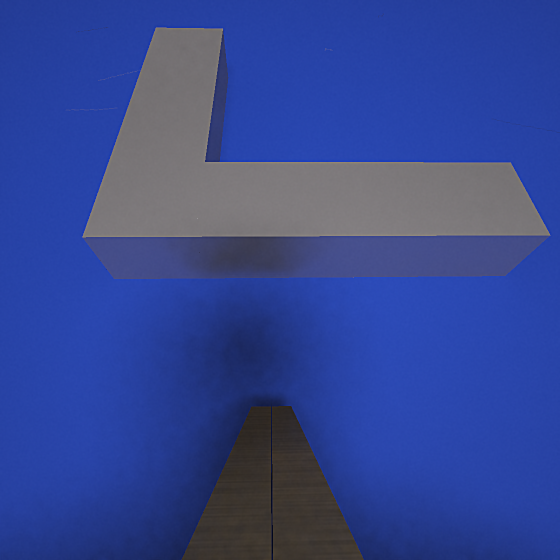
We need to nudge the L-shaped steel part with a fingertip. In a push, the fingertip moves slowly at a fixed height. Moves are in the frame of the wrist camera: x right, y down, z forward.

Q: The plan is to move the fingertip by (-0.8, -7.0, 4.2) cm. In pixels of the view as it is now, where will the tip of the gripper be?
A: (253, 173)

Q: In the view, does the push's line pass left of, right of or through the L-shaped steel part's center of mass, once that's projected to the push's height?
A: Through it

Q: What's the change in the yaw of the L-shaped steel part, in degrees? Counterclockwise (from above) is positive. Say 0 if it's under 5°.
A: 0
